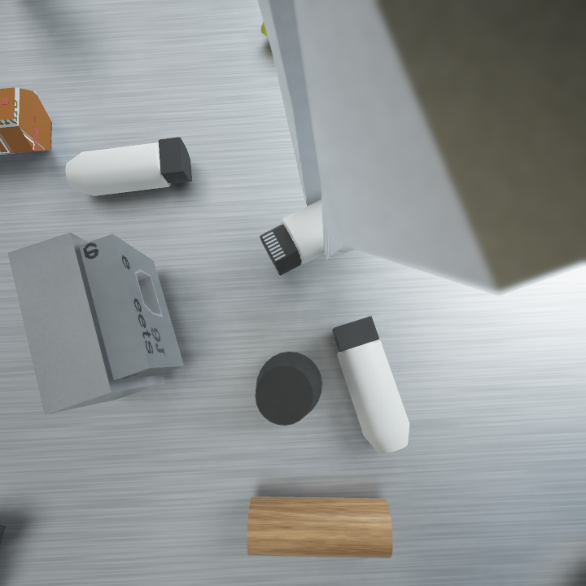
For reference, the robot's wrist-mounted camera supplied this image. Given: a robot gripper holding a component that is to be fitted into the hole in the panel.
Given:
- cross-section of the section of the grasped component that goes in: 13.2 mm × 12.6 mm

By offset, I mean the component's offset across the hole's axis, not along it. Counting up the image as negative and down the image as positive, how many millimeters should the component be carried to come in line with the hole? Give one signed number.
-0.8 mm

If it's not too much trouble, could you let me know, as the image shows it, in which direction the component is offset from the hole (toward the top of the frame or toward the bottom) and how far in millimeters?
Toward the bottom of the frame, 0.8 mm

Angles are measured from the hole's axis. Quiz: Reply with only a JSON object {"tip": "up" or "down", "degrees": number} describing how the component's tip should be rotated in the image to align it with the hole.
{"tip": "up", "degrees": 9}

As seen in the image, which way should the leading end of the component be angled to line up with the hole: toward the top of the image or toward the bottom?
top

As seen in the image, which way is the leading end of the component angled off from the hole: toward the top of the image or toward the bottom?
bottom

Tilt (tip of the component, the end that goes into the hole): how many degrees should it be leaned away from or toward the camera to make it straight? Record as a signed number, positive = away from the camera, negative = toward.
2°
